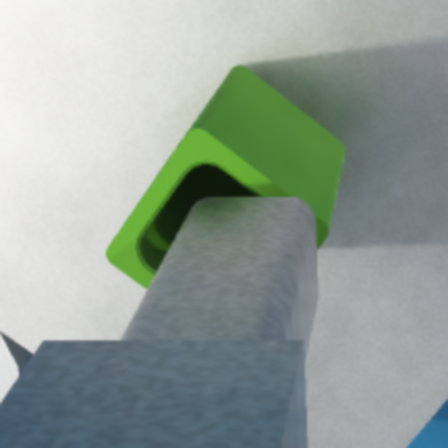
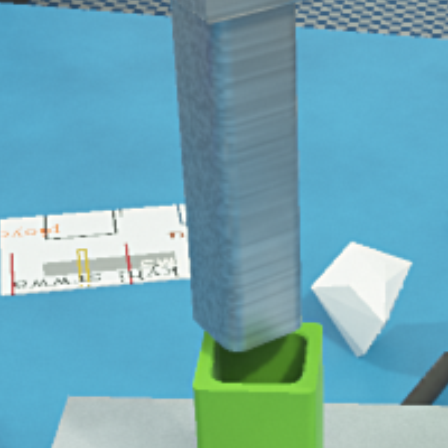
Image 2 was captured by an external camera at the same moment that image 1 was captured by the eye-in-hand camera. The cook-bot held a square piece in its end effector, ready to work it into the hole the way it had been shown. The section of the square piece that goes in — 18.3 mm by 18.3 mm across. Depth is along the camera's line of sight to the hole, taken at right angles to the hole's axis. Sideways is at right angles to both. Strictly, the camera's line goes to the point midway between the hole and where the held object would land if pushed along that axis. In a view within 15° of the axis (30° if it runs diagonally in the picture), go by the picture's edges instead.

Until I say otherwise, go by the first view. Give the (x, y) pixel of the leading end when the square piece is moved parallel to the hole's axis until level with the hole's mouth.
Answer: (257, 249)
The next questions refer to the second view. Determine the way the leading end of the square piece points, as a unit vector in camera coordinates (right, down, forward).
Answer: [-0.07, 0.81, 0.58]
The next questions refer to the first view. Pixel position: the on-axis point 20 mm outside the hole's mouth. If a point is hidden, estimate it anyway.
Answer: (199, 281)
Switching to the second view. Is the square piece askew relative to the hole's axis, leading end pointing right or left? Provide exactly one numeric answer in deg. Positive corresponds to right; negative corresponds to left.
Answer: 0
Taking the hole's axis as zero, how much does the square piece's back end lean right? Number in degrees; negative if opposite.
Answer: 0
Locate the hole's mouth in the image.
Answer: (259, 355)
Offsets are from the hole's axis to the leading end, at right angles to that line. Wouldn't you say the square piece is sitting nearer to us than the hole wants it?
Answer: No
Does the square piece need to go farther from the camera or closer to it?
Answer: Closer to the camera, by 5.7 mm.
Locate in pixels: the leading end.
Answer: (247, 319)
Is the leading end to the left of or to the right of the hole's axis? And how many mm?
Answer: 2.2 mm left
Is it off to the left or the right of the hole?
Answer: left
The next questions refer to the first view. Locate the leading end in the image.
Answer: (254, 259)
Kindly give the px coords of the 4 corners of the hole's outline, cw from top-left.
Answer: (200, 153), (304, 232), (232, 327), (129, 253)
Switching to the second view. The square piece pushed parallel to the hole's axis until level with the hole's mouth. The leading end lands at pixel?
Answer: (248, 339)
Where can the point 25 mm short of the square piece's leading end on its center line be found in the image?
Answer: (242, 217)
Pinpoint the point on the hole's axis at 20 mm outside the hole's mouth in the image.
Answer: (256, 275)
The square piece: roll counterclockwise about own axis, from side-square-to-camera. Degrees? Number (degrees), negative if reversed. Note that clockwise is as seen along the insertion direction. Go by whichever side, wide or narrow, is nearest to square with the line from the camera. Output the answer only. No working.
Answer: 31
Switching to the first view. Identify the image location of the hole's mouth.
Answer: (216, 243)
